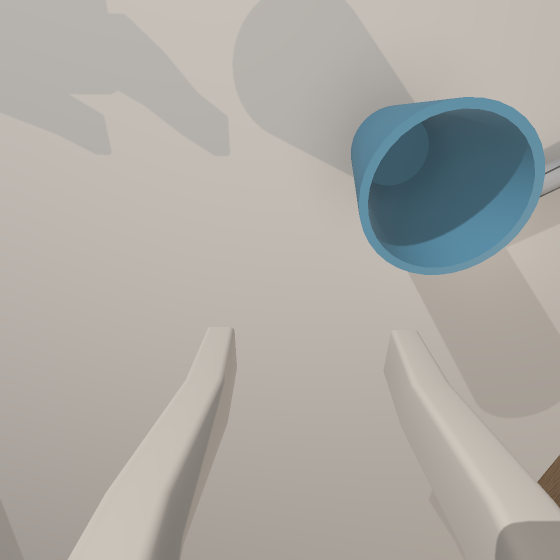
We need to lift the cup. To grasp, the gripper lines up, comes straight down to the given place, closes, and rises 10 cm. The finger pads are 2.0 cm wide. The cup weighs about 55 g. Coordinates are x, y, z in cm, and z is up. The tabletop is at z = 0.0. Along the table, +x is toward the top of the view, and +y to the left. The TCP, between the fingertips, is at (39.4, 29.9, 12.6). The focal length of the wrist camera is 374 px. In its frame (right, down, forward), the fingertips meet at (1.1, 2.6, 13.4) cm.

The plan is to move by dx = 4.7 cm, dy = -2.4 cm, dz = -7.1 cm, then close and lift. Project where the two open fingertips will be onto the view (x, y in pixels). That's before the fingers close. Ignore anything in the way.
(300, 168) and (418, 169)

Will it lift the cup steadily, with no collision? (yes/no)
yes
